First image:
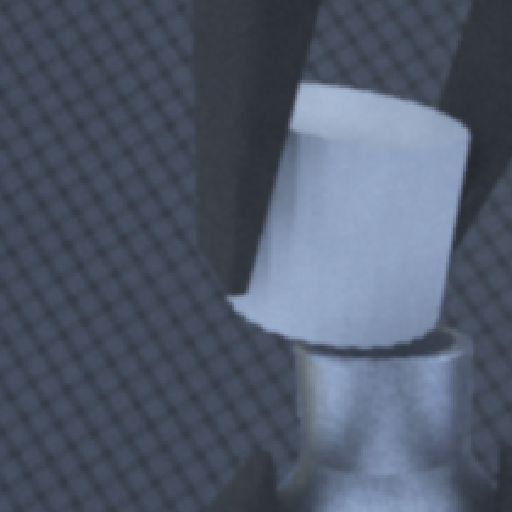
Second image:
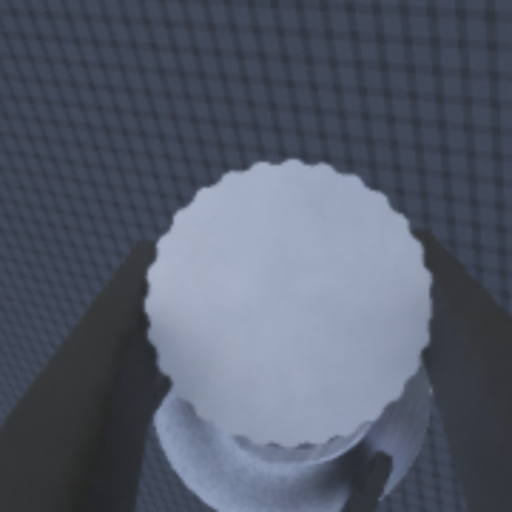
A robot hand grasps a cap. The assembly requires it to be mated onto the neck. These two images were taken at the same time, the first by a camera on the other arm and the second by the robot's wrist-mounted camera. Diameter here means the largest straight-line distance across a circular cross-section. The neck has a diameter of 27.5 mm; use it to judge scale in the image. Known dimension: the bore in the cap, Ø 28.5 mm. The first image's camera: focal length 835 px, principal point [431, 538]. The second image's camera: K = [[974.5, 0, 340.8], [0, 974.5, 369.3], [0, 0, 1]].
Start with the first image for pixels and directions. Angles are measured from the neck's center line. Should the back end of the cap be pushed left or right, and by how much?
Left, 8°

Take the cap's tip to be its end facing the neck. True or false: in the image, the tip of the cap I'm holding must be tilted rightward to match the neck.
True

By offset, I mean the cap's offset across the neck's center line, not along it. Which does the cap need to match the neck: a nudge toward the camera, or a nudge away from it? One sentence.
It needs a nudge toward the camera.

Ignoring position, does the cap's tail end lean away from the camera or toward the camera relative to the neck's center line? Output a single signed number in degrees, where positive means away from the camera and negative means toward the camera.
-11

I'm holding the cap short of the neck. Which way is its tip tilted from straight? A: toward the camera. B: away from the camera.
B

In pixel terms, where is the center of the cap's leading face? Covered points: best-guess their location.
[334, 300]

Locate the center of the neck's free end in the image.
[383, 339]

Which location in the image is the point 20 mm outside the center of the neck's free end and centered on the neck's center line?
[380, 200]

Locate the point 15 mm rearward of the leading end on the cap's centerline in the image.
[343, 205]

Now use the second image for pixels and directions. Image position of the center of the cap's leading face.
[284, 289]

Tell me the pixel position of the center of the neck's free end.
[295, 374]

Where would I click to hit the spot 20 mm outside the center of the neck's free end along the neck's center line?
[298, 361]

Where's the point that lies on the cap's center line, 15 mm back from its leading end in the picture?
[287, 298]

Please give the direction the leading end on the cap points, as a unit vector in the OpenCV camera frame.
[-0.08, -0.16, 0.98]

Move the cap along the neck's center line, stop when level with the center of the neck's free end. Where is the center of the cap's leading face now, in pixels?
[284, 294]

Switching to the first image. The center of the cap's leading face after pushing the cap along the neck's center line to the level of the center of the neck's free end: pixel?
[335, 326]
